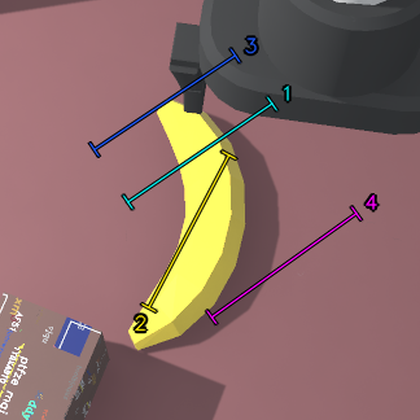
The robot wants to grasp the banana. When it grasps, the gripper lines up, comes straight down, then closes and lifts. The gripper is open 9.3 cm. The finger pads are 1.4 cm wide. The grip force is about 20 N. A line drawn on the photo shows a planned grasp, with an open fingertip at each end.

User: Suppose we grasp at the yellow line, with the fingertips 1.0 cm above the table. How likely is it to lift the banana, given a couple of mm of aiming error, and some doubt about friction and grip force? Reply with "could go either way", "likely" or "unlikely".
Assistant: unlikely
